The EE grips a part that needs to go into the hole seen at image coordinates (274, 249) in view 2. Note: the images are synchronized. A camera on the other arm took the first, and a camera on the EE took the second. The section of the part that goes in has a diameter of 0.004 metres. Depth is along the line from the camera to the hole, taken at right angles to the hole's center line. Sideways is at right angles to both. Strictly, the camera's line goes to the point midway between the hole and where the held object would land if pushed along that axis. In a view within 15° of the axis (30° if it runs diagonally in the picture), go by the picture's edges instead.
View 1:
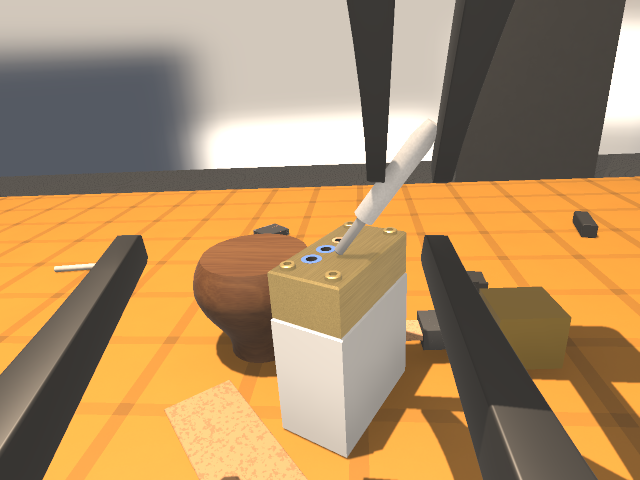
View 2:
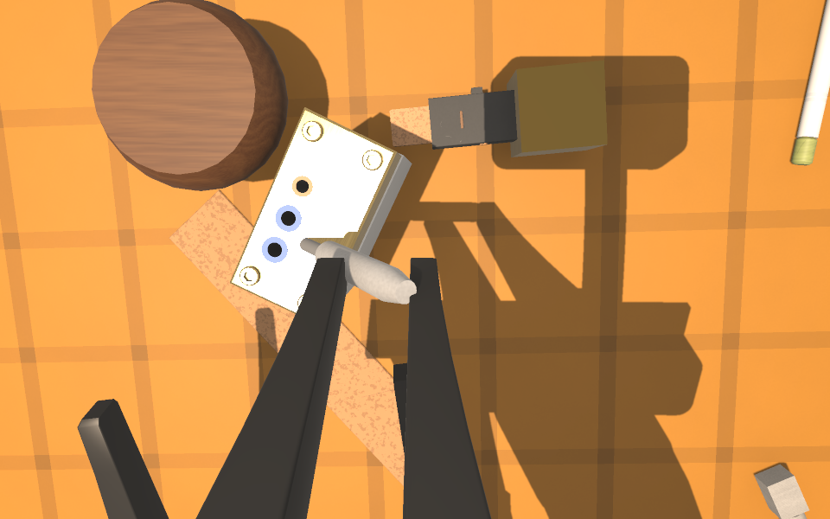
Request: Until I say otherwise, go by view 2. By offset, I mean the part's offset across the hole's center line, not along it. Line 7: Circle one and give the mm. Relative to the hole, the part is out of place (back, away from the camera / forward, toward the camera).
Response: Forward, toward the camera, 10.3 mm
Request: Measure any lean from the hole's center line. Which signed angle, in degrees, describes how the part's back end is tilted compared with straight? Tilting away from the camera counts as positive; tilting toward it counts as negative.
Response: -32°
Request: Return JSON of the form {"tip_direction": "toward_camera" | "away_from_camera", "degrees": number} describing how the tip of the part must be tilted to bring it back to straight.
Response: {"tip_direction": "toward_camera", "degrees": 32}
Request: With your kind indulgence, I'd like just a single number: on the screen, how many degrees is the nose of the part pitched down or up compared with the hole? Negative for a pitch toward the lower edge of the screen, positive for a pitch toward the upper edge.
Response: +17°
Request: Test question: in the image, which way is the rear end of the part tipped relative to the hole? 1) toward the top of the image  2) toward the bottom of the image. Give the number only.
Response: 2
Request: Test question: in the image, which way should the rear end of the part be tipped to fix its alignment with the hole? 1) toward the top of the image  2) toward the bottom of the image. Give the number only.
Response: 1
